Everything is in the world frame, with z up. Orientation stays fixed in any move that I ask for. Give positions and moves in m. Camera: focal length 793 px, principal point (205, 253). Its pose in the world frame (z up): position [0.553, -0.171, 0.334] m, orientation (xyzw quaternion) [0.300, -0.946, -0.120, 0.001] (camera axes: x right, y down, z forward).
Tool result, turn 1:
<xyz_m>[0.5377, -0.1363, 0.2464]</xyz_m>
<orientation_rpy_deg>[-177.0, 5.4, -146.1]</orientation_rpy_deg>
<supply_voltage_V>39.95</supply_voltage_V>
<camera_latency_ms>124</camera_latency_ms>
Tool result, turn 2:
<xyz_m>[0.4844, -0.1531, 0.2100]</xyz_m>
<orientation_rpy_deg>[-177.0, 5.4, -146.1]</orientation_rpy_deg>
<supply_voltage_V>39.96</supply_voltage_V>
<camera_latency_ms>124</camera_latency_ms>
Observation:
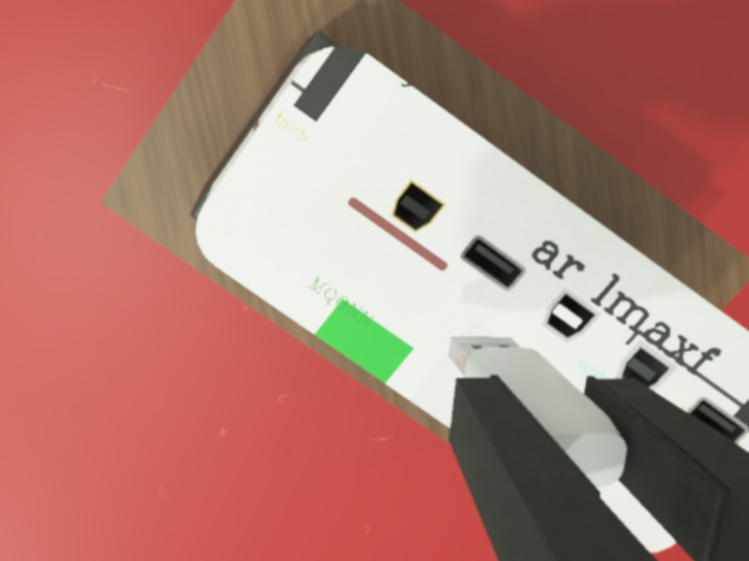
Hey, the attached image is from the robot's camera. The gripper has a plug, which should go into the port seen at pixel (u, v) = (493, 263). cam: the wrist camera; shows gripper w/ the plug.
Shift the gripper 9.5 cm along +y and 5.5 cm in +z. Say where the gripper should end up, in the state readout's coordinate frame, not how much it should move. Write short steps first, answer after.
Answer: Now at [0.4844, -0.1531, 0.2100]
Move by [0.0000, 0.0950, 0.0550]
x: 0.4844 + 0.0000 = 0.4844
y: -0.1531 + 0.0950 = -0.0581
z: 0.2100 + 0.0550 = 0.2650
So: [0.4844, -0.0581, 0.2650]
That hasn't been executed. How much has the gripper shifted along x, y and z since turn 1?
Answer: [-0.0533, -0.0168, -0.0364]
